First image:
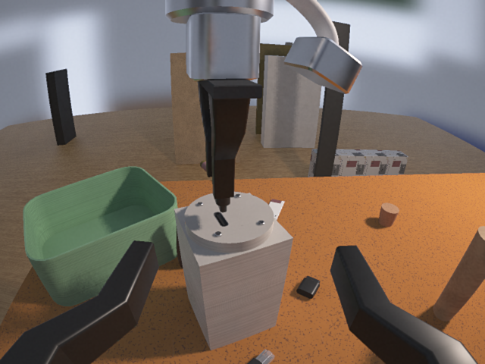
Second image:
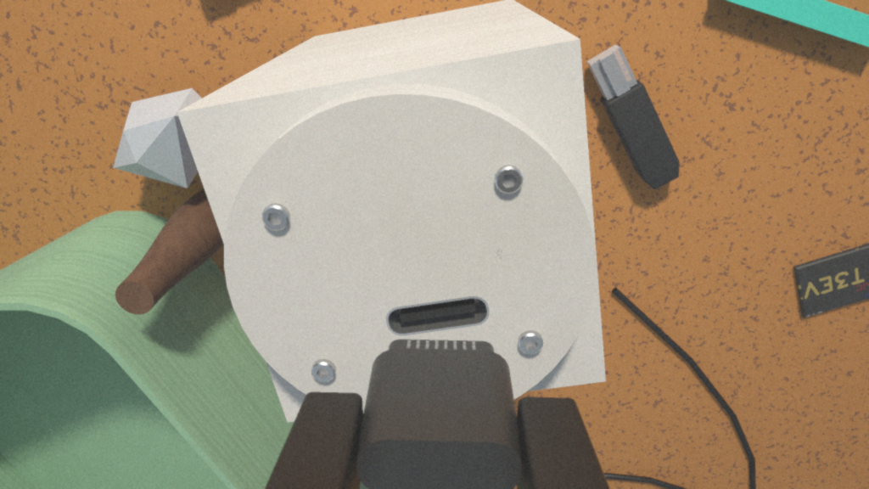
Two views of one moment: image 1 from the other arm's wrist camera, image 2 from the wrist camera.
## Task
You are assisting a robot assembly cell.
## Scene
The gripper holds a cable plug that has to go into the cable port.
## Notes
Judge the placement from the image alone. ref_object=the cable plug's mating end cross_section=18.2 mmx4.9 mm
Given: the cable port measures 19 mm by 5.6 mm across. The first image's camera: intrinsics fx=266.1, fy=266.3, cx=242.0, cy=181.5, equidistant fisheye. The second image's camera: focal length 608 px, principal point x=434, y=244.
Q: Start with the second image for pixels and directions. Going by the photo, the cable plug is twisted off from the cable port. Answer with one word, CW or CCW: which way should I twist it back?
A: CCW

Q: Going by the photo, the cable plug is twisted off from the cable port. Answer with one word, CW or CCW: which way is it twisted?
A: CW

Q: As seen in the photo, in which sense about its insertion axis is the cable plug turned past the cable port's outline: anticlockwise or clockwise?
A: clockwise

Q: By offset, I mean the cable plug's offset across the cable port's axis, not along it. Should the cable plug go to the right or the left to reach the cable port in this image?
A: The left

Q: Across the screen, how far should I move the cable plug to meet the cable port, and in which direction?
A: 1 mm to the left
